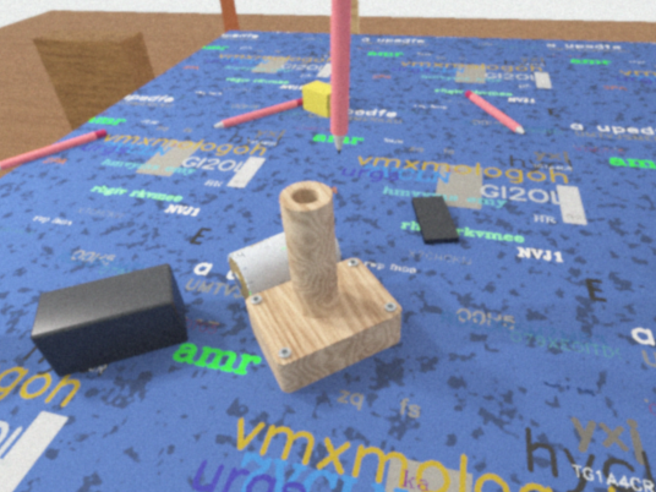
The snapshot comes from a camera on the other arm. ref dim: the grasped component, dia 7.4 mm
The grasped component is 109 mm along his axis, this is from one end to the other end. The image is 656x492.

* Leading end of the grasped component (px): (339, 154)
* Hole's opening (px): (306, 195)
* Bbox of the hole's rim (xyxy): [292, 187, 319, 202]
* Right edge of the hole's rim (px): (319, 194)
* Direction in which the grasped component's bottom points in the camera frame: [-0.01, 0.71, 0.70]
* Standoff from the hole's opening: 8.6 mm
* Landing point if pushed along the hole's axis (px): (339, 170)
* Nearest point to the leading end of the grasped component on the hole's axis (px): (304, 178)
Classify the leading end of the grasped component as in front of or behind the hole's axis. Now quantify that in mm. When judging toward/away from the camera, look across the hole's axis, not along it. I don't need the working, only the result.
Behind, 19.2 mm
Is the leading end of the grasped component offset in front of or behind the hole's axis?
Behind
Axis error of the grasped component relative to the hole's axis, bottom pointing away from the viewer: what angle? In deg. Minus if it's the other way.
5
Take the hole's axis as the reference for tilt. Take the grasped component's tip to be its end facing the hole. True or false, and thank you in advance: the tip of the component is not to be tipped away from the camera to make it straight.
True
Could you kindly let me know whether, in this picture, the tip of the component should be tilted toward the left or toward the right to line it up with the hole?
The tip should be tilted toward the right.
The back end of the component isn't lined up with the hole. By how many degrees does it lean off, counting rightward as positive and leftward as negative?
+3°
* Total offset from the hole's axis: 25.1 mm
